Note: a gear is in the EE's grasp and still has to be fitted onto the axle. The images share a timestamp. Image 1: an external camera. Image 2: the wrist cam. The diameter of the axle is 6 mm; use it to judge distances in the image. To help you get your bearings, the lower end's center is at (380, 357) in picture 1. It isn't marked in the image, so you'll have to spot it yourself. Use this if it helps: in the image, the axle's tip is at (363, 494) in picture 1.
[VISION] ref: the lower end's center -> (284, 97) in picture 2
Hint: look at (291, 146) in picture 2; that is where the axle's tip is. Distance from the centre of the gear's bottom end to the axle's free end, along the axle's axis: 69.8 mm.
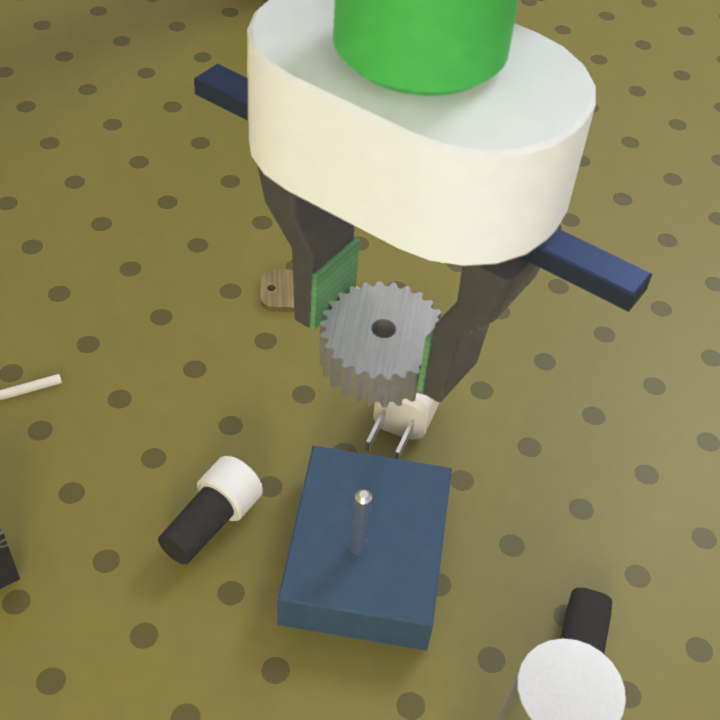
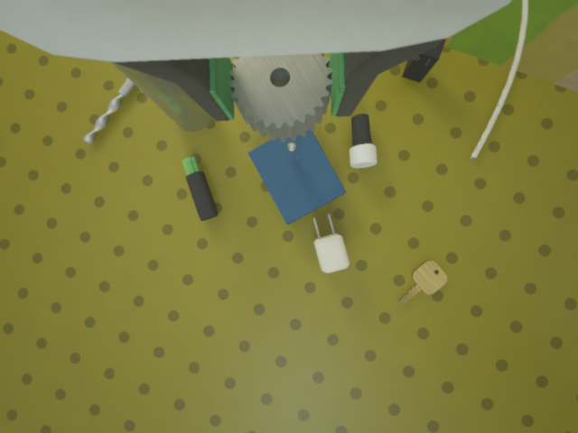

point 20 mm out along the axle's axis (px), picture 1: (367, 460)
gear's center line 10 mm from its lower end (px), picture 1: (382, 335)
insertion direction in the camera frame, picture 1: [-0.06, 0.65, 0.76]
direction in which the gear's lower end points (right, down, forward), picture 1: [-0.05, 0.62, 0.78]
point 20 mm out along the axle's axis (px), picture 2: (289, 135)
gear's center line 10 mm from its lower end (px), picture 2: (281, 83)
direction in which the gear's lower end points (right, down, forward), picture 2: [0.06, 0.07, 1.00]
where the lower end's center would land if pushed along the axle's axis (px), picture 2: (292, 149)
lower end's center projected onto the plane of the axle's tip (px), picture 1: (365, 488)

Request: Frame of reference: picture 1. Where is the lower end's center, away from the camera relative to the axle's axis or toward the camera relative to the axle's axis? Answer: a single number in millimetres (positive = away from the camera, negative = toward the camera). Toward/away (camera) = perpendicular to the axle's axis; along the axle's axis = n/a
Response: 2
